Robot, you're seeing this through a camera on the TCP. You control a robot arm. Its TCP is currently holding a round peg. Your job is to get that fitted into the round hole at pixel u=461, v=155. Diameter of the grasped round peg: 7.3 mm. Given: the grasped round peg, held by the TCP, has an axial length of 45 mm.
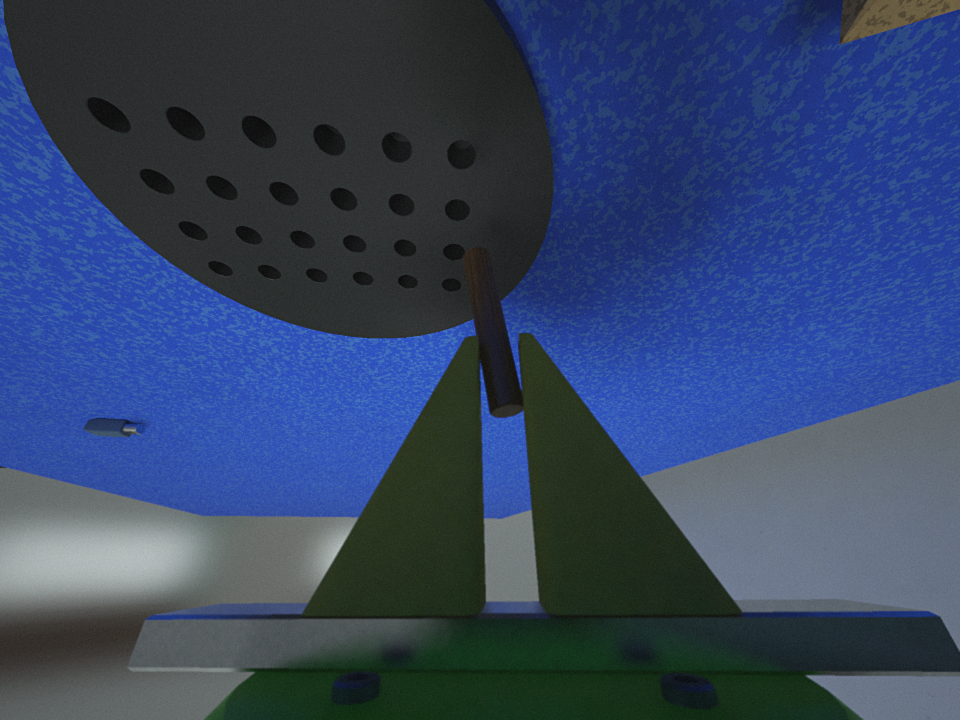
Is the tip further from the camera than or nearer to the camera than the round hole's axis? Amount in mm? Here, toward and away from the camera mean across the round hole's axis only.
13.3 mm further
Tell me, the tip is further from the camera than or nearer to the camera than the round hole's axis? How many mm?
13.3 mm further
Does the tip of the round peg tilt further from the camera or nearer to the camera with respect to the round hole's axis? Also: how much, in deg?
1° further
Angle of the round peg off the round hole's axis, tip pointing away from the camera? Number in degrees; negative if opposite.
1
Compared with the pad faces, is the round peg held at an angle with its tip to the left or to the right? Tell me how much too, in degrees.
7° left
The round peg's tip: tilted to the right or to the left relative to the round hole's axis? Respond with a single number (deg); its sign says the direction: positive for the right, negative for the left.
-7
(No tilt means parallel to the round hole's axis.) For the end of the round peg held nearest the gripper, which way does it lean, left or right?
right
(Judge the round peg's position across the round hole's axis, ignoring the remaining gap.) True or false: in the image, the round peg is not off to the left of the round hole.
True
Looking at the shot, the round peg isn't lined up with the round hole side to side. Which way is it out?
Right
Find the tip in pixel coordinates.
[476, 256]
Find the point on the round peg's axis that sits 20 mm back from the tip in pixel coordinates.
[487, 314]
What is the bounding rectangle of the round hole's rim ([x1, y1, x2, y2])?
[447, 140, 475, 169]
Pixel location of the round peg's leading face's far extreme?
[475, 266]
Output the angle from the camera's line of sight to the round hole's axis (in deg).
29
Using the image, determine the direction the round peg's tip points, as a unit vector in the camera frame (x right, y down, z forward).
[-0.14, -0.84, 0.52]
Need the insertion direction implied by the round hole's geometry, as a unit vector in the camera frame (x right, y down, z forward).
[-0.01, -0.86, 0.51]
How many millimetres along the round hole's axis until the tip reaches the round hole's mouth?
24.3 mm
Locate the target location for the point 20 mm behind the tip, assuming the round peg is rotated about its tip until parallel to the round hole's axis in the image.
[477, 316]
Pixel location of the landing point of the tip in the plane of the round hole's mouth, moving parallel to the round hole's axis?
[475, 199]
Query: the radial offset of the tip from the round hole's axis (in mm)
13.9
